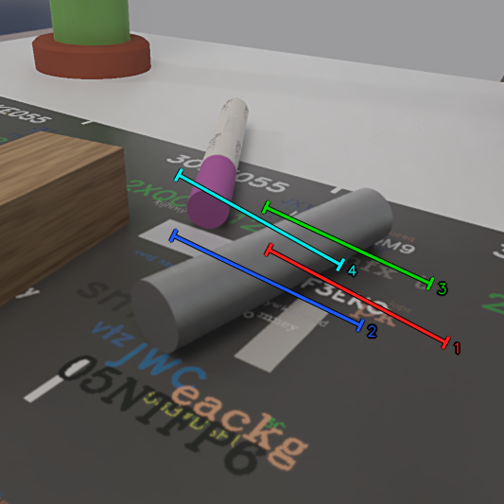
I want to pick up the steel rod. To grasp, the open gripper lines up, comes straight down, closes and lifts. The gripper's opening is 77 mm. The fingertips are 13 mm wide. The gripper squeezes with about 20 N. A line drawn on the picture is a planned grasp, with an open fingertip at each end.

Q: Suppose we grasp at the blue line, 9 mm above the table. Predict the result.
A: It's held firmly, and lifts cleanly.
